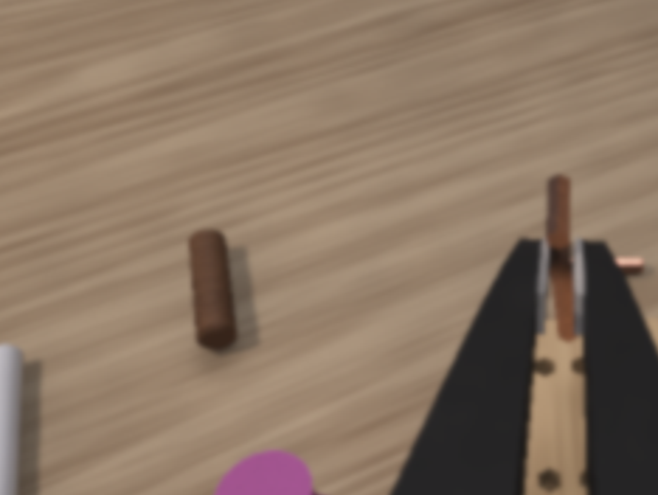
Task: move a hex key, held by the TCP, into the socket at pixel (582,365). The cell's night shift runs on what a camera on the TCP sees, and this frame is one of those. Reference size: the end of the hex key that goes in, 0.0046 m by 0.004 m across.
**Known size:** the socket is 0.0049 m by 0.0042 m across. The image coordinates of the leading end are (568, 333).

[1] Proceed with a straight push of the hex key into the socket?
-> Not yet. Swing the hex key's top 4° to the right and 3° away from the viewer, pivoting on its leading end. Turn it 4° anticlockwise, as seen from its top. Shift the hex key 3 mm to the right and 1 mm toward the viewer. Then push it straight in.

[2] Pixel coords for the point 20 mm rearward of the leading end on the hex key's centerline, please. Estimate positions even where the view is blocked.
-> (562, 272)

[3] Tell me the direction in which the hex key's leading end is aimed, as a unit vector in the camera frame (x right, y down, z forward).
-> [0.08, 0.63, 0.77]

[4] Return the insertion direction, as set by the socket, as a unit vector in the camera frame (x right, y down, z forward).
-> [0.00, 0.67, 0.74]

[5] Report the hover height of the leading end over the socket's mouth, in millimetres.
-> 9 mm

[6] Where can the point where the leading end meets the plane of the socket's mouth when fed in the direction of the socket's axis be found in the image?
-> (567, 360)

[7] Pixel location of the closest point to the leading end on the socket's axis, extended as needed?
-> (583, 339)

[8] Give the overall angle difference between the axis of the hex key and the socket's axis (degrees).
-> 5°
